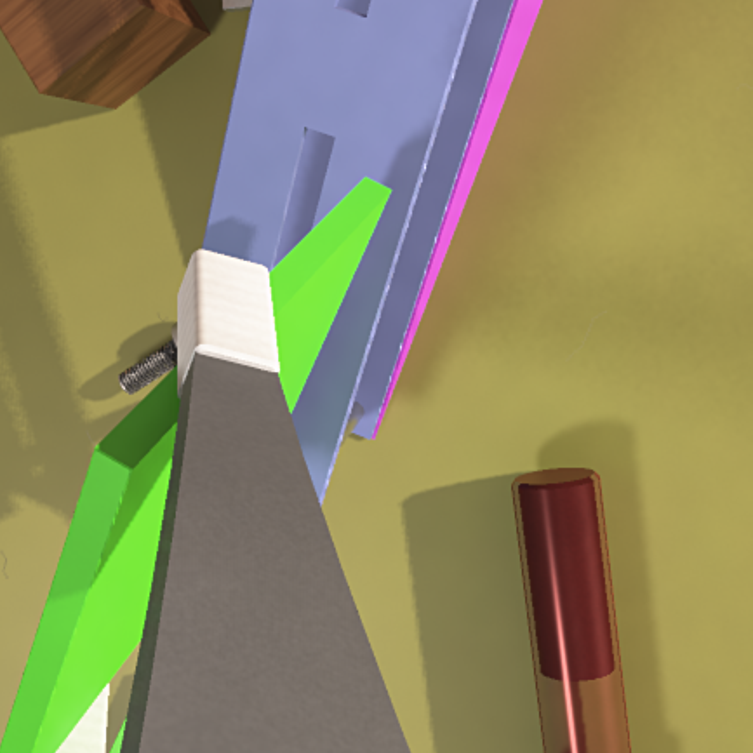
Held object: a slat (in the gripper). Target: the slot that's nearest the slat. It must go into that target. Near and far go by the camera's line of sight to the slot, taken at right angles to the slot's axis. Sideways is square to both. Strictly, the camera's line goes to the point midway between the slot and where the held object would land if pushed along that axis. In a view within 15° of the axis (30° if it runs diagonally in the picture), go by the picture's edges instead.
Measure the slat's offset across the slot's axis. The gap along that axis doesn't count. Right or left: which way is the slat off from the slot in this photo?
It's off to the right.
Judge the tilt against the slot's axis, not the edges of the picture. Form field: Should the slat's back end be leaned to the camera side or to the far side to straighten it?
The back end should be leaned 2° to the camera side.
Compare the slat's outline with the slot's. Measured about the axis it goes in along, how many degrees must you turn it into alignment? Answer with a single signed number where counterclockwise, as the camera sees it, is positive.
+8 degrees
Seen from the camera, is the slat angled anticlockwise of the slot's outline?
No
